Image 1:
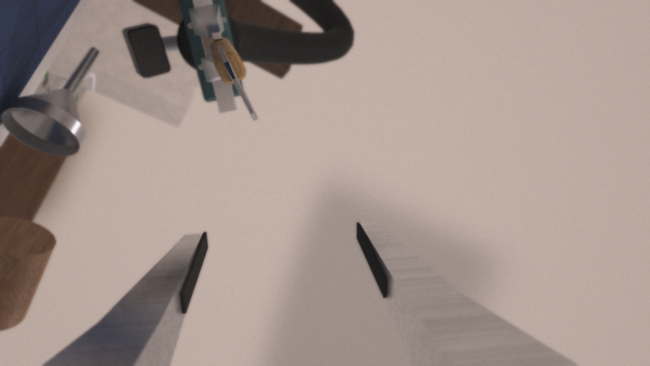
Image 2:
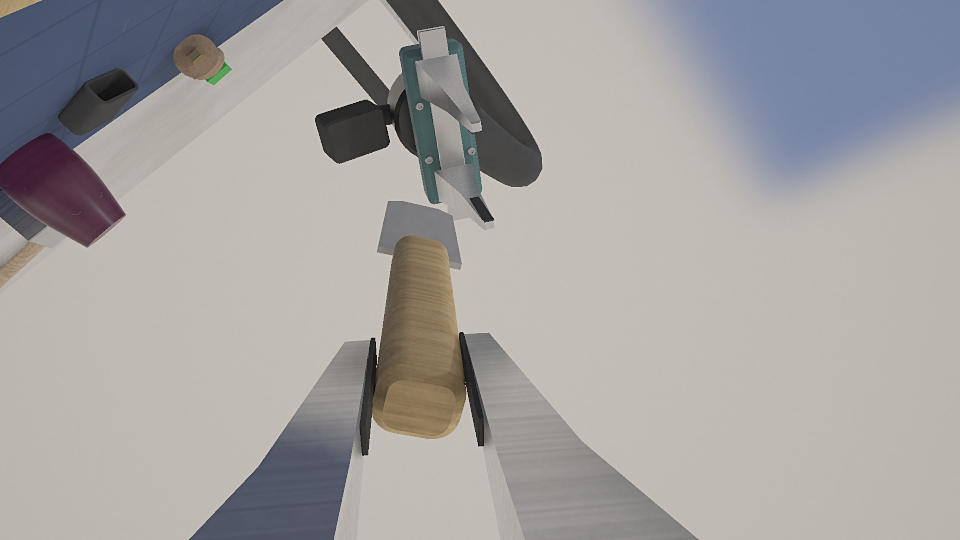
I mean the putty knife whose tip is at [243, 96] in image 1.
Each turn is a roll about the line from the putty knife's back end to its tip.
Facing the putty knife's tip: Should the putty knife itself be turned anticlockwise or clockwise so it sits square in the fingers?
clockwise
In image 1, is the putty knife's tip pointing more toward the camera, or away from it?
toward
